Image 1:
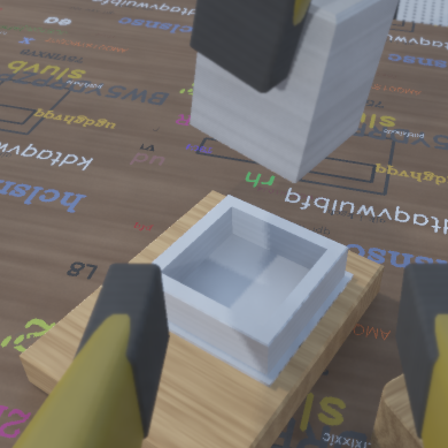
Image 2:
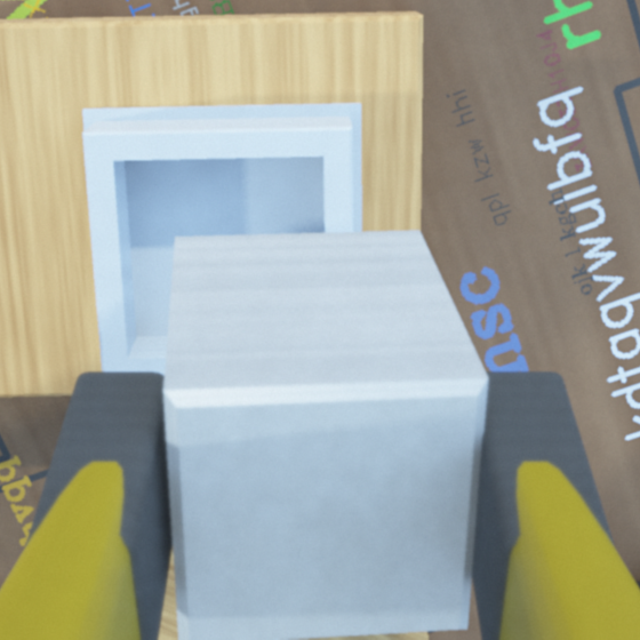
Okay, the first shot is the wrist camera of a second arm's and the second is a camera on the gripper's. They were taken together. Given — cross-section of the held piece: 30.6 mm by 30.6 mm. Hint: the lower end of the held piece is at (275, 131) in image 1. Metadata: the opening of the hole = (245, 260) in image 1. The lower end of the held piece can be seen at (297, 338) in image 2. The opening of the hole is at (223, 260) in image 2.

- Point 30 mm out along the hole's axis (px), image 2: (209, 318)
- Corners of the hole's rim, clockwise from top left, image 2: (112, 160), (324, 156), (327, 354), (127, 359)
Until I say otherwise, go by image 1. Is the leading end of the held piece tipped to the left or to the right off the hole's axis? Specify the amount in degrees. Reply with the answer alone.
9° left
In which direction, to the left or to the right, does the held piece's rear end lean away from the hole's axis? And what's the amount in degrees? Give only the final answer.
9° right
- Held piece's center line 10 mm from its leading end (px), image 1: (283, 97)
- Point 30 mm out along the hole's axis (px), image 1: (245, 173)
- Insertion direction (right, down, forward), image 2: [-0.02, -0.30, 0.95]
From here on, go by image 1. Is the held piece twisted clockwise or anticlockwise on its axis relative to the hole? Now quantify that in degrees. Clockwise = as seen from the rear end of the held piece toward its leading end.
1° clockwise
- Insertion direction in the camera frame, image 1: [-0.04, 0.75, 0.66]
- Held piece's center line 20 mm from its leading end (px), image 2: (310, 417)
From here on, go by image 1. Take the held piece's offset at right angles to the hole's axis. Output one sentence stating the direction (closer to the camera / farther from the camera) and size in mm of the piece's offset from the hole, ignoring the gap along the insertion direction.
The piece is 10 mm farther from the camera.
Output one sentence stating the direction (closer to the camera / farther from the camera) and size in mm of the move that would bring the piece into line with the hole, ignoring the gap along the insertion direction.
Move it 10 mm closer to the camera.
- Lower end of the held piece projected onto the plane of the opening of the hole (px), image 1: (272, 237)
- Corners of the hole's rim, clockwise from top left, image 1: (159, 272), (231, 206), (327, 249), (263, 326)
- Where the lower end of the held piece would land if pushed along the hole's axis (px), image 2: (297, 264)
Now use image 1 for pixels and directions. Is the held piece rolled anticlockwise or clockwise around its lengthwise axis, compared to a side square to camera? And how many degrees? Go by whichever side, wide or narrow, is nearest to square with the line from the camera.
27° clockwise
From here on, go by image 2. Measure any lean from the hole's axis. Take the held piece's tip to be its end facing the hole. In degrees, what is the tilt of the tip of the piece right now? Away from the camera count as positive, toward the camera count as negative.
-7°
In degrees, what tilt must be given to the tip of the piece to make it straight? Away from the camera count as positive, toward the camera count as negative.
+7°
